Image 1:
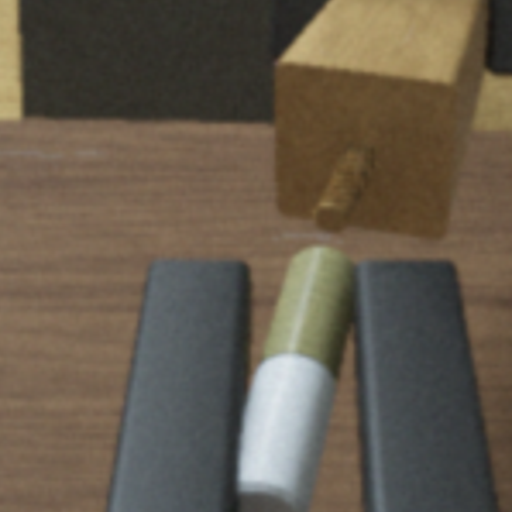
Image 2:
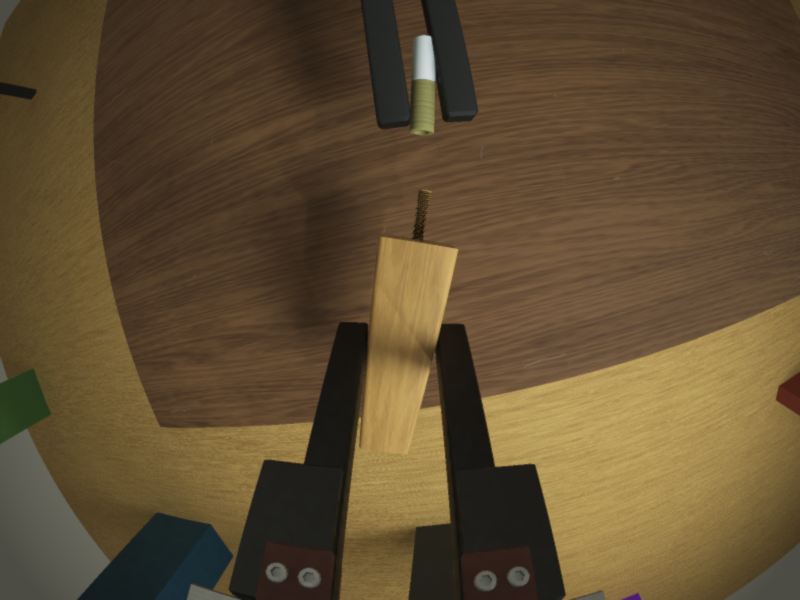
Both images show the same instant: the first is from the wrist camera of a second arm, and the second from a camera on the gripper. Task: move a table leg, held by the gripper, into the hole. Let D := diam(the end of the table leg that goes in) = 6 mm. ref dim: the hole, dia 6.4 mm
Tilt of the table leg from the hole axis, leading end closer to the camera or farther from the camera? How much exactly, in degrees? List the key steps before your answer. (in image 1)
Leading end at (330, 219)
50 mm back along its center line: (395, 83)
If it were straight, that would be at (367, 80)
The difference has a component of 5.4 px closer to the camera
At about 4.53 px/mm, that's 5.4 / 4.53 = 1.2 mm
Its tail end leans asin(1.2 / 50) = 1° that way, so its leading end points farther from the camera
Final answer: 1° farther
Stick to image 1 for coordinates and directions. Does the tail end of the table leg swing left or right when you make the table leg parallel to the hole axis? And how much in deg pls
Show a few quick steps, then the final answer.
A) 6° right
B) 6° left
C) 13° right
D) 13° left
Leading end at (330, 219)
50 mm back along its center line: (395, 83)
If it were straight, that would be at (367, 80)
The difference has a component of 27.9 px right
At about 5.1 px/mm, that's 27.9 / 5.1 = 5.5 mm
Its tail end leans asin(5.5 / 50) = 6° that way, so its leading end points left
Final answer: B
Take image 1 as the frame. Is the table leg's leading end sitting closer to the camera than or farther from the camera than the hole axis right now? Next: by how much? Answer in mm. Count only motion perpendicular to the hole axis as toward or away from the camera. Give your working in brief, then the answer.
Image 1: leading end at (330, 219), hole at (324, 275)
Image 2: leading end at (425, 190), hole at (421, 132)
Let g be the gap along the axis, d the offset away from image 1's camera, and s the offset to the right in image 1
s ≈ -1.4 mm
In image 1 it looks 8.9 mm out along the axis: 0.6 g - 0.8 d - 0.01 s = 8.9
In image 2 it looks 25.0 mm out along the axis: 0.97 g + 0.26 d + 0.04 s = 25.0
Solving: g = 24.0 mm, d = 6.9 mm
Final answer: 6.9 mm farther
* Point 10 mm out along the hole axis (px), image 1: (335, 235)
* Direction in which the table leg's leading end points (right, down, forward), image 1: [-0.28, 0.50, -0.82]
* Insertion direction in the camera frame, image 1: [-0.17, 0.51, -0.85]
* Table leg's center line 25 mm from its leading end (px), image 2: (416, 247)
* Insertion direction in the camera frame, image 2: [0.04, -0.97, -0.23]
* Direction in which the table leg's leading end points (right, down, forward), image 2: [0.15, -0.96, -0.23]
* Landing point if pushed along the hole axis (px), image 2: (427, 136)
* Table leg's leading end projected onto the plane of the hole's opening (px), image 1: (305, 311)
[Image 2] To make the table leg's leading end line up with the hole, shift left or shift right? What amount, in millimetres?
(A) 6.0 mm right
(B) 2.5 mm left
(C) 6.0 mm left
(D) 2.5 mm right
B
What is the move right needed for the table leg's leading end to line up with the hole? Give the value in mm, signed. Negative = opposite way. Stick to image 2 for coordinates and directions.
-2.5
